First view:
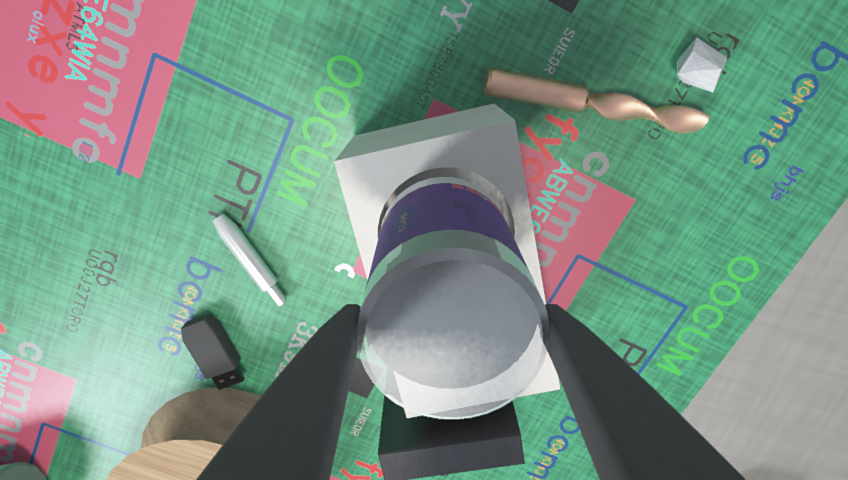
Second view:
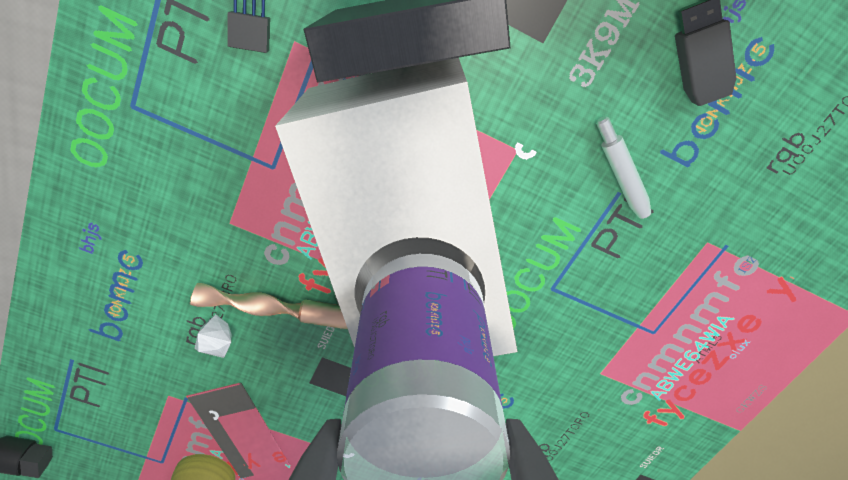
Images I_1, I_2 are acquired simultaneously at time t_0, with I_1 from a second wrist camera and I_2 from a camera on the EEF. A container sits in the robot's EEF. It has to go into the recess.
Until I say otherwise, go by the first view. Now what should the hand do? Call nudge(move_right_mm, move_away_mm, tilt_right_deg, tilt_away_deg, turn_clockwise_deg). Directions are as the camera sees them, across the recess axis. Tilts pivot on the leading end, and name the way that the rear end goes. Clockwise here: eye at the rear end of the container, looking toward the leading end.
nudge(1.0, 0.8, 0, 0, 0)
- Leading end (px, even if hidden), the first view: (443, 237)
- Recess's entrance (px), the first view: (446, 235)
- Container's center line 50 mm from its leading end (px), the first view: (449, 299)
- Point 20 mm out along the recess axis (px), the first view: (448, 255)
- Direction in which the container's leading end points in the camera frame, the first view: [0.00, -0.34, 0.94]
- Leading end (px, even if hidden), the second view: (422, 303)
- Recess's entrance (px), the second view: (419, 295)
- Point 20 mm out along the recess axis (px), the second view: (419, 327)
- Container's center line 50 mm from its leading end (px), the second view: (423, 401)
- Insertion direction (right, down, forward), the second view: [0.00, -0.46, 0.89]
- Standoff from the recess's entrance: 4.2 mm
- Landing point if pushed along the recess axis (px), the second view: (422, 297)
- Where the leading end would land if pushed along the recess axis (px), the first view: (443, 233)
